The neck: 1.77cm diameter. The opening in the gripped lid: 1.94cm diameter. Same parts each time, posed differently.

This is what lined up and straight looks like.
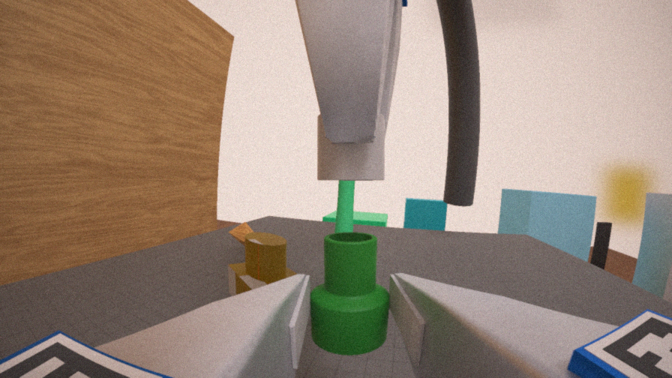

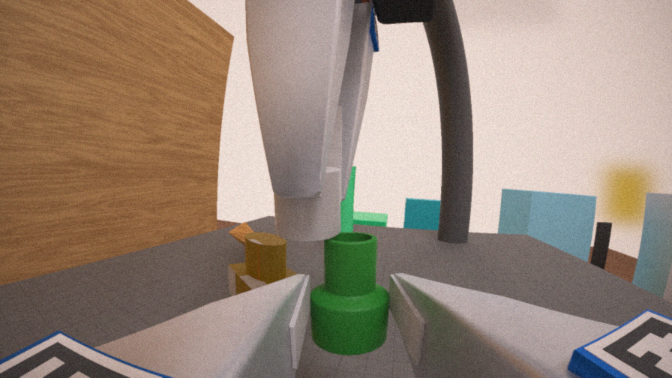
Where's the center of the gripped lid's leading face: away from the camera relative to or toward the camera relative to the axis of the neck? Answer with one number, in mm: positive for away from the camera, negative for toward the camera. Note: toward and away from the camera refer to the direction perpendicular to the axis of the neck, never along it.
3

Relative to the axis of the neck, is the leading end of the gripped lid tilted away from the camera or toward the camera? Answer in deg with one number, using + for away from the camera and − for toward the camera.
8.2
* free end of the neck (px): x=350, y=237
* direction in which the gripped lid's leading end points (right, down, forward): [0.01, 0.98, 0.18]
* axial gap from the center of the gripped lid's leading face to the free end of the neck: 2 mm

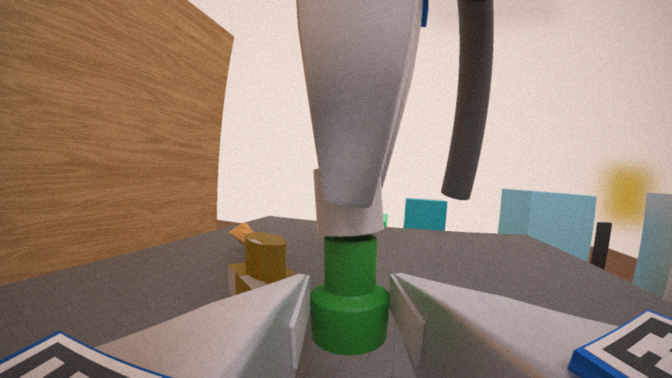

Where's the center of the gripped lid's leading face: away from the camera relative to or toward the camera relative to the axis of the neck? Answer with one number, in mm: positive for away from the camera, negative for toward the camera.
0

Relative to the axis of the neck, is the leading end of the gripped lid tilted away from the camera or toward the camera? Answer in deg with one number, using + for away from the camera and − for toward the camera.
-2.0
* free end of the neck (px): x=350, y=237
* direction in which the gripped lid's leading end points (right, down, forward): [0.07, 1.00, 0.00]
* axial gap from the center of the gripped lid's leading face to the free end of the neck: 2 mm

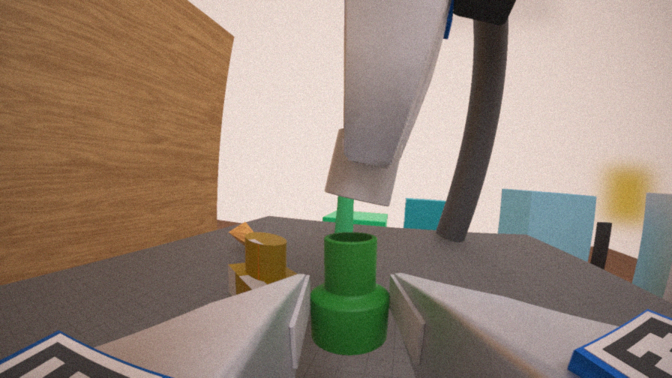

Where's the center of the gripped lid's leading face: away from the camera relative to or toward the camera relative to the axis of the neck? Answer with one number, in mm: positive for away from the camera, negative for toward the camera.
1

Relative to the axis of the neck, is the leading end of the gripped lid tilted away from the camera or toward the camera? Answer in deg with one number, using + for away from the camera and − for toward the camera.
-2.3
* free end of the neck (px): x=350, y=237
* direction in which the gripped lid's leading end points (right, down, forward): [-0.22, 0.97, 0.01]
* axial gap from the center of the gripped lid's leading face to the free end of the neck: 13 mm

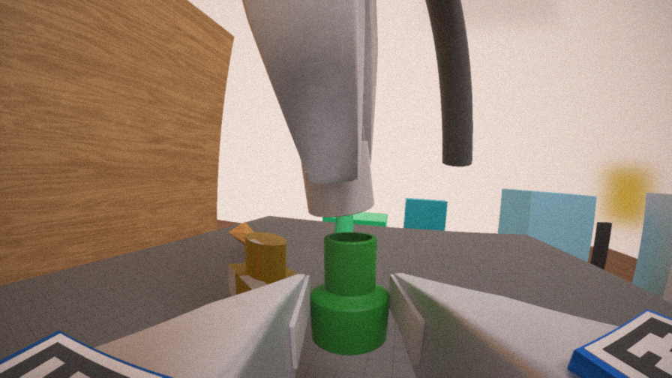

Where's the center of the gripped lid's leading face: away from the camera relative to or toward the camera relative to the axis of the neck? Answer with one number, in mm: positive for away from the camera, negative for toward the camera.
1

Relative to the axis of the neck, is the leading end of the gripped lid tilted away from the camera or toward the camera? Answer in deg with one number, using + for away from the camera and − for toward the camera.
7.9
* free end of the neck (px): x=350, y=237
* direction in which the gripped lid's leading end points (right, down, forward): [0.13, 0.98, 0.17]
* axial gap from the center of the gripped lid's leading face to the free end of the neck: 10 mm

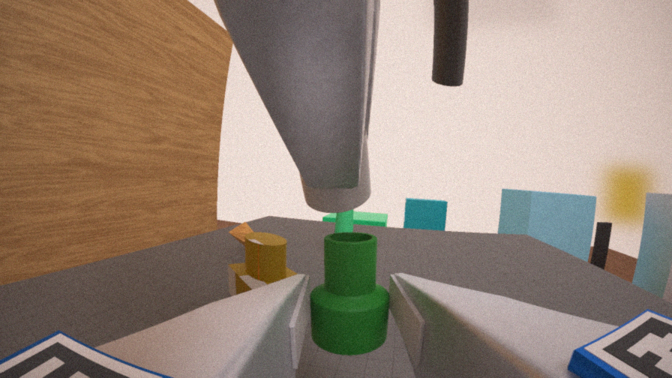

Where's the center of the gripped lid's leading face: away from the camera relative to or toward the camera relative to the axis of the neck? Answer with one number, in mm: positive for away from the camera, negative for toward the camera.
1

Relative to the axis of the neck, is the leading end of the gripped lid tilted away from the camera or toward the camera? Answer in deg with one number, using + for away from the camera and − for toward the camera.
28.8
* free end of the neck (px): x=350, y=237
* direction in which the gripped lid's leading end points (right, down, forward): [0.12, 0.85, 0.51]
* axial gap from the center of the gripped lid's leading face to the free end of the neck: 14 mm

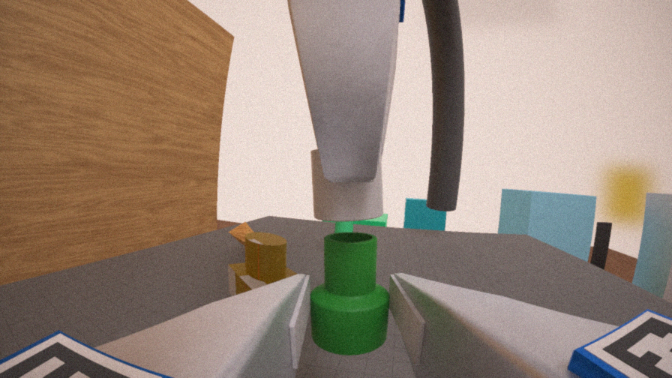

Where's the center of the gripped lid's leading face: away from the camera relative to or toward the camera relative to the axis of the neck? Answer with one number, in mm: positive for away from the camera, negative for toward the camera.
-3

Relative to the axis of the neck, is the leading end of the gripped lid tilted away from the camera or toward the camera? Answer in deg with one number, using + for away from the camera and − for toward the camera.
1.0
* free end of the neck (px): x=350, y=237
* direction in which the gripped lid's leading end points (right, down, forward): [0.05, 1.00, 0.06]
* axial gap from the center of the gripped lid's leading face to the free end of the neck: 8 mm
